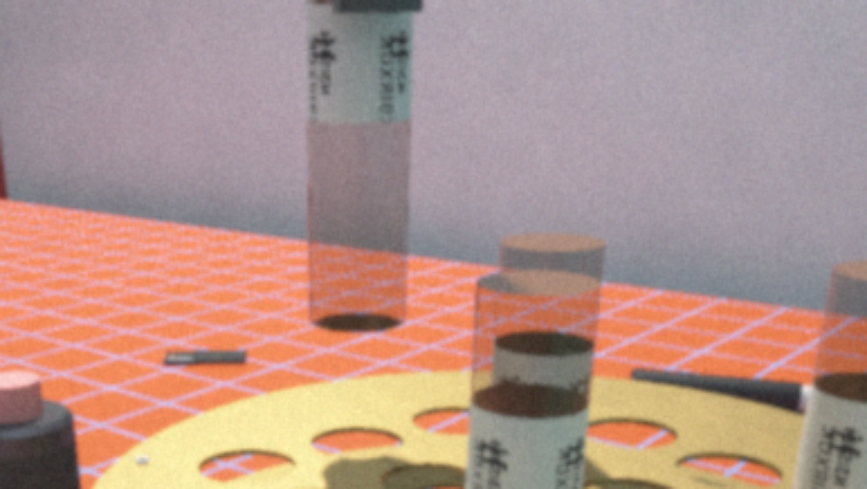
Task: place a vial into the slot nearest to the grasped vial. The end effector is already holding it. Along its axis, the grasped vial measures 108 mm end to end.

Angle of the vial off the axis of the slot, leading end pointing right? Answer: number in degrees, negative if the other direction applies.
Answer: 0
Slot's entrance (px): (357,441)
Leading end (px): (357,323)
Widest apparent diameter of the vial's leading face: 86 px
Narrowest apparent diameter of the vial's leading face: 21 px
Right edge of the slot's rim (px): (404,442)
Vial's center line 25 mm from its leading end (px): (358,232)
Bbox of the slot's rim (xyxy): [310, 426, 404, 458]
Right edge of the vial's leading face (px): (400,323)
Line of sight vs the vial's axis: 76°
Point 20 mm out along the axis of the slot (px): (357,376)
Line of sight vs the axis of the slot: 70°
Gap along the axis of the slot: 35.5 mm
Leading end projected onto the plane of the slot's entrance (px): (356,441)
